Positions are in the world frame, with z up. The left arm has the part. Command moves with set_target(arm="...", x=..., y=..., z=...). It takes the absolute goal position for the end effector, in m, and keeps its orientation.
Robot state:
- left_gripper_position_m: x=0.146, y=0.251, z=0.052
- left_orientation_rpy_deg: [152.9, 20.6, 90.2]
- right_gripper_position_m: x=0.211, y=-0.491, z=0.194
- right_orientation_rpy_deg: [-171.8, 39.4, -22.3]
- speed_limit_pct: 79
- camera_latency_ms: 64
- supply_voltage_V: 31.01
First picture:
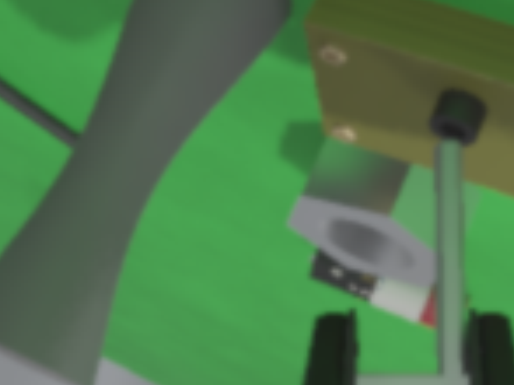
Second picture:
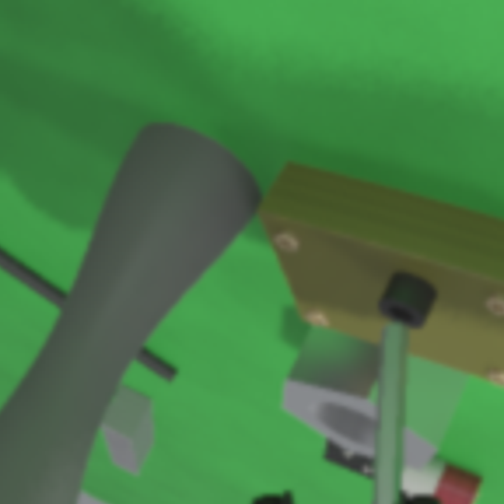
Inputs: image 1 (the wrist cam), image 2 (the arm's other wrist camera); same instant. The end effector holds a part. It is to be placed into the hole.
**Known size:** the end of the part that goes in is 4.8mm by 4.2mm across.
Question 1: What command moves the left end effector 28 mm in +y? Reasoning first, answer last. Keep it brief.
Now at x=0.146, y=0.251, z=0.052
Move by x=0.000, y=0.028, z=0.000
x: 0.146 + 0.000 = 0.146
y: 0.251 + 0.028 = 0.279
z: 0.052 + 0.000 = 0.052
So: set_target(arm="left", x=0.146, y=0.279, z=0.052)

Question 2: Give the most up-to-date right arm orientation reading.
[-171.8, 39.4, -22.3]

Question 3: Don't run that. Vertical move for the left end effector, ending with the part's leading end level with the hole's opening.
set_target(arm="left", x=0.146, y=0.251, z=0.049)
